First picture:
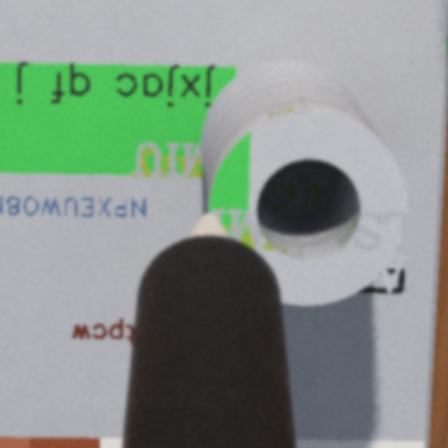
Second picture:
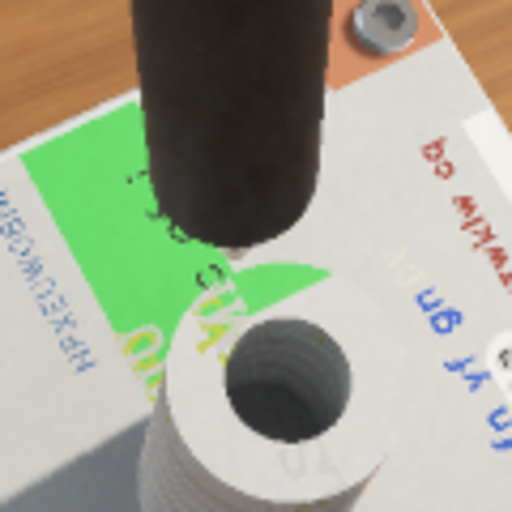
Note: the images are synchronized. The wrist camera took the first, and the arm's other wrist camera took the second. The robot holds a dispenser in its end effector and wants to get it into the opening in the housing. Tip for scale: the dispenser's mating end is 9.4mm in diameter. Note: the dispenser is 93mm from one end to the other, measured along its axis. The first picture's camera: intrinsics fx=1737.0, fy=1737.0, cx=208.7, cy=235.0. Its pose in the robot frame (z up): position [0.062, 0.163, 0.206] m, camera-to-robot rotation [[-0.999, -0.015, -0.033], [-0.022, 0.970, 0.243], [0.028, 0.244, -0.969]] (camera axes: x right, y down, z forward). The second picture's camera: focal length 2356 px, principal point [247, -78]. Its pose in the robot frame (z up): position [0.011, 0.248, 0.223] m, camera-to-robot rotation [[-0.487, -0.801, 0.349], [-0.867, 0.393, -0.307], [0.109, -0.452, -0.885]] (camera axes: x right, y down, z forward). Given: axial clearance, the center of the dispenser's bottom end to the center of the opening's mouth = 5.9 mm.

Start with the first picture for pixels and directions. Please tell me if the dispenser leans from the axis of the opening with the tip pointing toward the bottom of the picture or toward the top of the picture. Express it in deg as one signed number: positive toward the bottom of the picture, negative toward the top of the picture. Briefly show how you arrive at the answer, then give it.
Tip at [209, 222]
30 mm back along its center line: [209, 352]
If it were straight, that would be at [219, 313]
The difference has a component of 39.8 px toward the bottom of the picture
At about 12.13 px/mm, that's 39.8 / 12.13 = 3.3 mm
Its back end leans asin(3.3 / 30) = 6° that way, so its tip points toward the top of the picture
So: -6

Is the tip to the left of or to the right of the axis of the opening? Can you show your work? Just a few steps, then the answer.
Tip at [209, 222], opening at [308, 210]
Gap along the axis ≈ 5.9 mm
Pushed straight in, it lands at [207, 208]
Its miss has a component of 101.2 px to the left
Scale that way ≈ 10.13 px/mm
Offset = 101.2 / 10.13 = 10.0 mm
So: left
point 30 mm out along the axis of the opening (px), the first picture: [339, 294]
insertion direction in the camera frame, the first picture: [-0.03, -0.24, 0.97]
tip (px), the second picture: [235, 249]
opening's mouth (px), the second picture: [288, 379]
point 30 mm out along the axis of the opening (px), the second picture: [342, 257]
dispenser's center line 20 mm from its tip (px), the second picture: [233, 165]
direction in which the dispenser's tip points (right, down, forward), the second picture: [0.00, 0.43, 0.90]
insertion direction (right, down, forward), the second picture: [-0.11, 0.45, 0.89]
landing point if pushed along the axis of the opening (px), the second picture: [227, 273]

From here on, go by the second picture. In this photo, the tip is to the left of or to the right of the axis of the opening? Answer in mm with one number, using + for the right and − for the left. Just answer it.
-7.6
